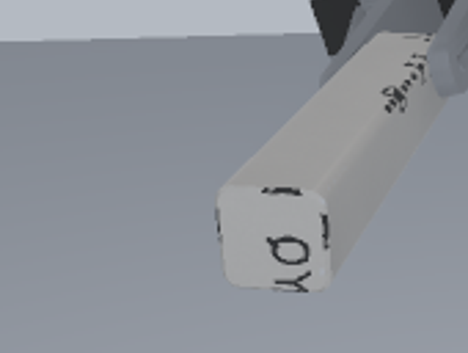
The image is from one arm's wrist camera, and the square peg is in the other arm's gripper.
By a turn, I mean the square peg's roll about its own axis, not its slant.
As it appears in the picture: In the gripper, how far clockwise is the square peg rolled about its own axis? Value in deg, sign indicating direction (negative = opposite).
17

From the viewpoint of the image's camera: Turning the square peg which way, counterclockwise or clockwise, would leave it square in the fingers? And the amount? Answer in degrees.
counterclockwise, 17 deg
